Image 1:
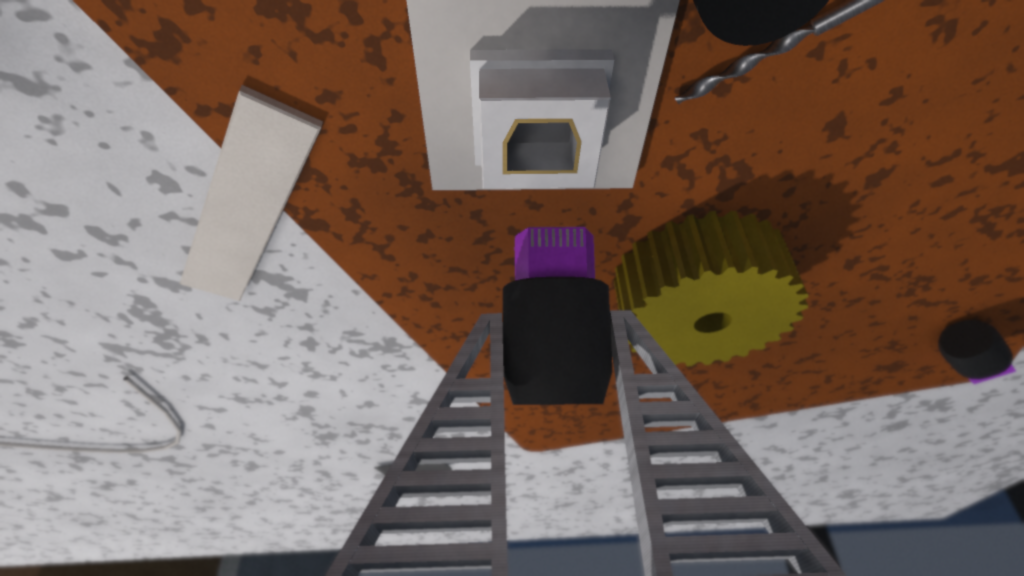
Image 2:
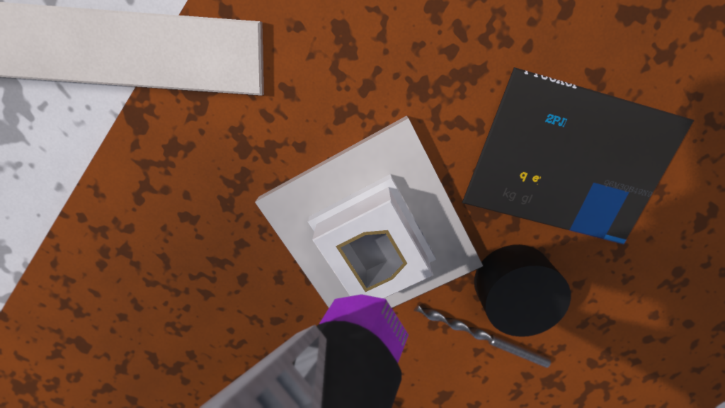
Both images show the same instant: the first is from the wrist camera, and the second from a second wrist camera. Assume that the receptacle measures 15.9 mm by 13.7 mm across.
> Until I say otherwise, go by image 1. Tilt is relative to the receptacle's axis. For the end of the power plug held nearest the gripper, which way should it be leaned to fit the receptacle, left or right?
right

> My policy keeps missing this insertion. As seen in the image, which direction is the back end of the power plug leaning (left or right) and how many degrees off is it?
Left, 4 degrees

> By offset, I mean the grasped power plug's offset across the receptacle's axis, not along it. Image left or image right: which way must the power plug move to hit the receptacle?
Image left

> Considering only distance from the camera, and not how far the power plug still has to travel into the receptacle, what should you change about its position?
Move it closer to the camera

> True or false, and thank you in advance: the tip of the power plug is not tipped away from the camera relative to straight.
True
